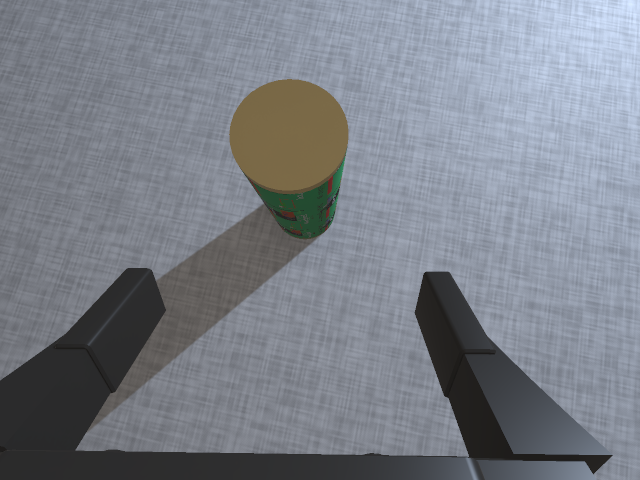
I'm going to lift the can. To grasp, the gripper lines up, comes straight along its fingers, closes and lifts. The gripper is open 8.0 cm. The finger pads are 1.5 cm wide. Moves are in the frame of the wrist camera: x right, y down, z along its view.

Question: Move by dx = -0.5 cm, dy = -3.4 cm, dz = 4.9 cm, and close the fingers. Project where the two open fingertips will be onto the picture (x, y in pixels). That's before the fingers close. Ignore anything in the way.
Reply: [204, 200] and [374, 202]

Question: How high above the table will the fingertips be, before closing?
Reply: 12.1 cm

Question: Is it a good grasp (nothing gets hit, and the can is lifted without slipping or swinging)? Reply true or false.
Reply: false
